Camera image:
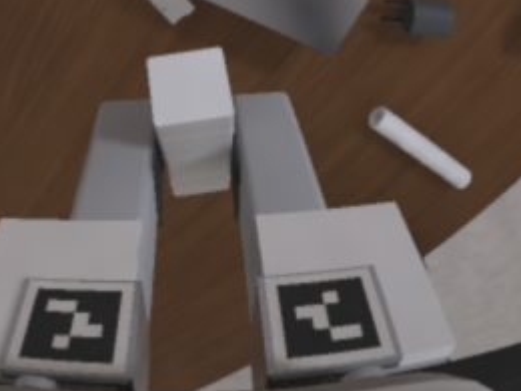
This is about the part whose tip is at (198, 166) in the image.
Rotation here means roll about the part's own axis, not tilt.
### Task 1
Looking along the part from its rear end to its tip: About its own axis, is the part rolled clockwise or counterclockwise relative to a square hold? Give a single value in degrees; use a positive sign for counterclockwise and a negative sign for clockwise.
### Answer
5
